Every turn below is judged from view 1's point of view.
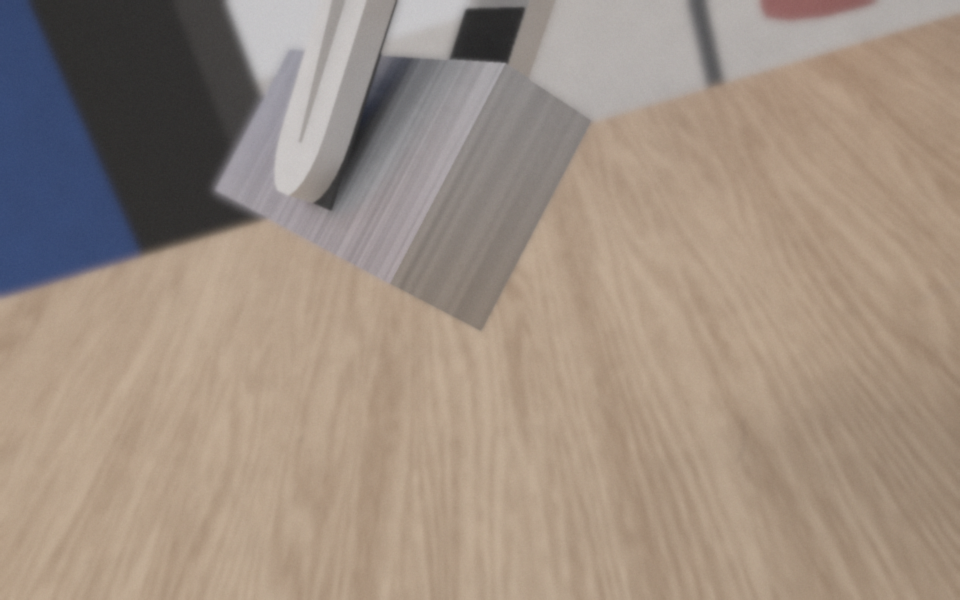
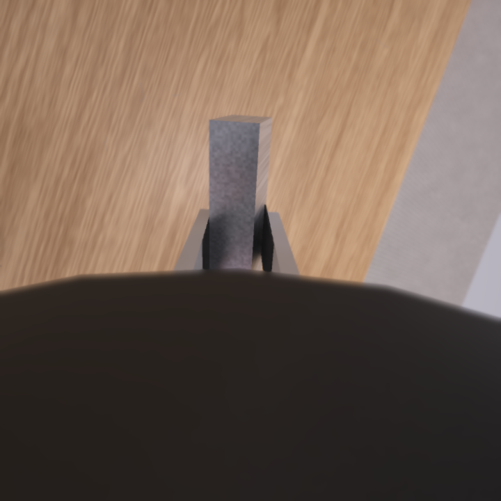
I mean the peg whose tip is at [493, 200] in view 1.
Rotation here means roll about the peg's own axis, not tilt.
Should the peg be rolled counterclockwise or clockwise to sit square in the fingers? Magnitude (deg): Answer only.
Counterclockwise, 10.7 degrees
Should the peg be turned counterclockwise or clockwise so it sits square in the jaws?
Counterclockwise
